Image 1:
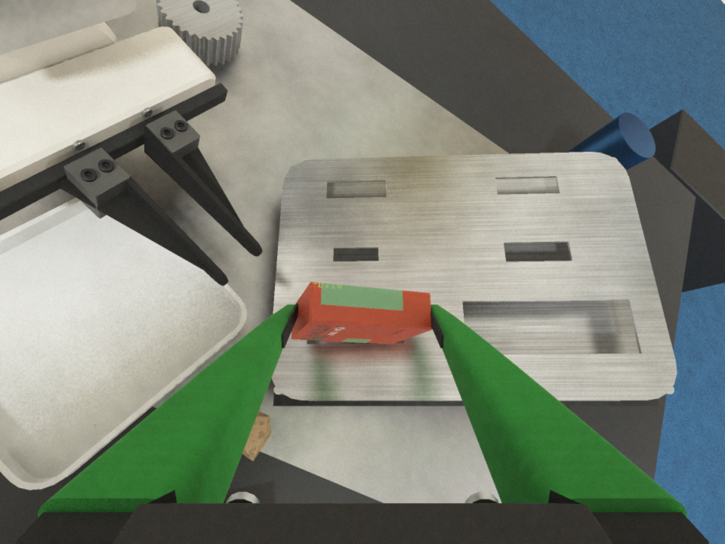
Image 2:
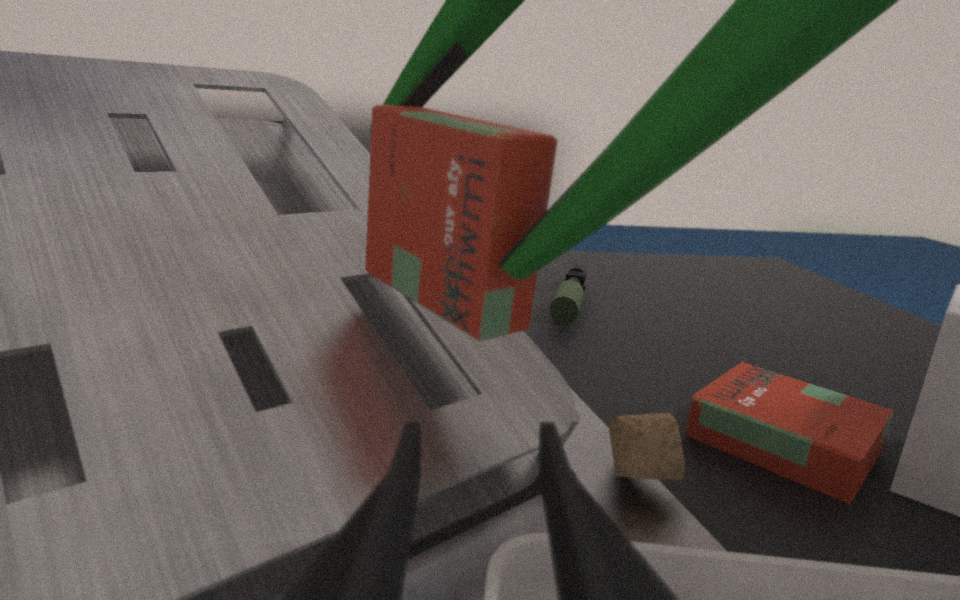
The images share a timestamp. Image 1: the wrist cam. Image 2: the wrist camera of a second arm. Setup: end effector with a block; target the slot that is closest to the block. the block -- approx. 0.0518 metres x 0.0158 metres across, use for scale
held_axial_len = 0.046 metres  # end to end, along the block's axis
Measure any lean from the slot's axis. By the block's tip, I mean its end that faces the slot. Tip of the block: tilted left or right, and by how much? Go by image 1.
Left by 21°
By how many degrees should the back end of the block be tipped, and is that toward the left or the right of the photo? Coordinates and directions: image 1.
21°, toward the left.
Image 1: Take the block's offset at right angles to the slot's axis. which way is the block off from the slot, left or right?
left
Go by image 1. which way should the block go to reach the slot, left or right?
right
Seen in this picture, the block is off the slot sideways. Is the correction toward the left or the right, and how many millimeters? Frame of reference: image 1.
Toward the right, 5 mm
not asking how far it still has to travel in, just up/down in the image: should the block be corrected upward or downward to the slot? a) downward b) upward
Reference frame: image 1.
b
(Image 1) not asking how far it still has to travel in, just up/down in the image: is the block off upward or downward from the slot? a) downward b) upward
a
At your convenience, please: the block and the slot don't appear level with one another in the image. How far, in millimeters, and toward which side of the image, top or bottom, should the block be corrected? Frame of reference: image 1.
Toward the top, 2 mm
